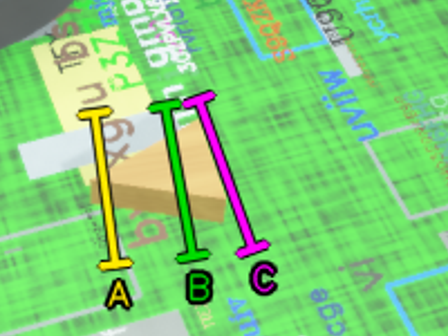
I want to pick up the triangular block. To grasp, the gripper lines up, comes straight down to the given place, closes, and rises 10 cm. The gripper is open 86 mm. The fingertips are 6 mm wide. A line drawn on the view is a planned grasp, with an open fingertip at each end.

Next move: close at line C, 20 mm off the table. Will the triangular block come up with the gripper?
No
